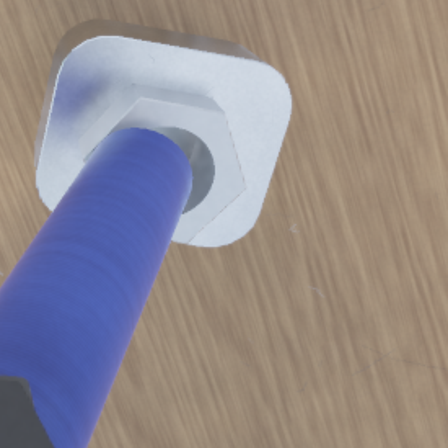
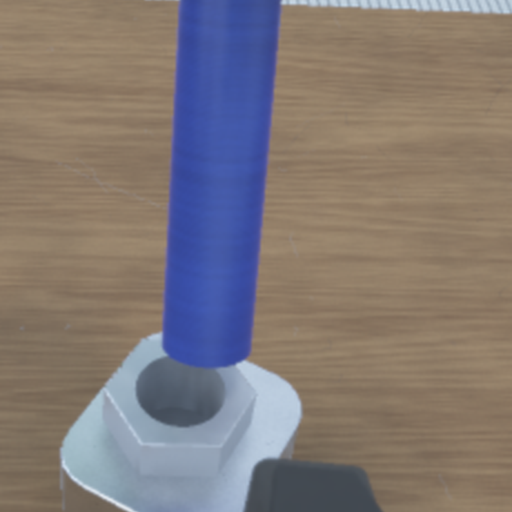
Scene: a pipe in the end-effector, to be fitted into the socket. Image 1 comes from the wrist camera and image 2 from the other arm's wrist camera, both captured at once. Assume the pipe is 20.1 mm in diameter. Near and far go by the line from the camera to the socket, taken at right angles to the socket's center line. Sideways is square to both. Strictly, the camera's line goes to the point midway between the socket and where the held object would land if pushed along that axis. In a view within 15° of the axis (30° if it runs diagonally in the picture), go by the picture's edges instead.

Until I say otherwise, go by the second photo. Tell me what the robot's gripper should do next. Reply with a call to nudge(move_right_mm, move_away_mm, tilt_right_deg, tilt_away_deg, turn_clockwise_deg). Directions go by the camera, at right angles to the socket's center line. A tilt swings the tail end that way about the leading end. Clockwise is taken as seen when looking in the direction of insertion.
nudge(-4.6, -5.6, 3, -22, 0)

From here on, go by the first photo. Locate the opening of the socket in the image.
(164, 173)

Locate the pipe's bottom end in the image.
(140, 174)

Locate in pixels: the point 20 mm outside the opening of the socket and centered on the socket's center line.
(182, 210)

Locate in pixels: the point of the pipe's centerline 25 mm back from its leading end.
(105, 237)

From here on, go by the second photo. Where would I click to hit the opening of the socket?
(180, 389)

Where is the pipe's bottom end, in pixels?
(206, 346)

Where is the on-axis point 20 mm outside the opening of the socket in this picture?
(186, 332)

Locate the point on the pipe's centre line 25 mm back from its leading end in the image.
(213, 243)

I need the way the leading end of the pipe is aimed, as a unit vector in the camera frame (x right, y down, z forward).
[-0.05, 0.91, 0.40]

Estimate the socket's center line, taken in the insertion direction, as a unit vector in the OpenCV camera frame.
[-0.07, 0.69, 0.72]

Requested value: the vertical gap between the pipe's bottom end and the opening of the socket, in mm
9.6 mm

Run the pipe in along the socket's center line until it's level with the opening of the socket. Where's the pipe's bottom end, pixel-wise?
(203, 373)

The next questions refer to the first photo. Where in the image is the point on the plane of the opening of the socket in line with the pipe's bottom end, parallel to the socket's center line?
(133, 158)

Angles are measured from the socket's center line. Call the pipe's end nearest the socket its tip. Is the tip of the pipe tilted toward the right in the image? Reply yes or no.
yes

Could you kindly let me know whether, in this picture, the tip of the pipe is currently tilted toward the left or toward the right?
The tip is tilted toward the right.
